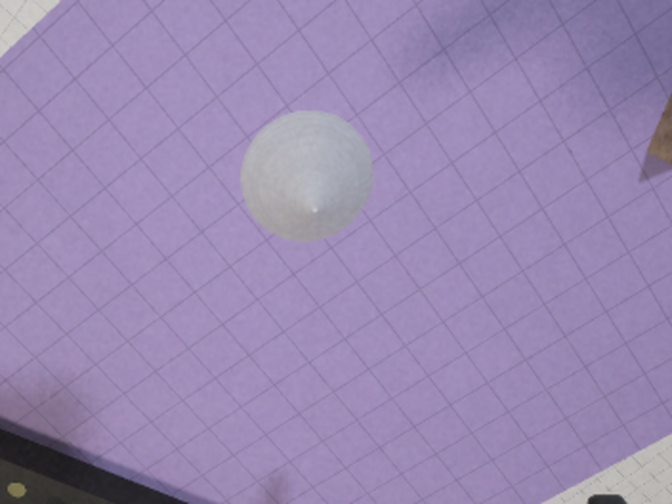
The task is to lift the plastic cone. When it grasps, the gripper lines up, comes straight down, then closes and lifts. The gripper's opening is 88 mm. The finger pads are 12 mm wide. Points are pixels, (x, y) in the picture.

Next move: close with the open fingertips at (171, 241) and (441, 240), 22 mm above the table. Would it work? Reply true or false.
false
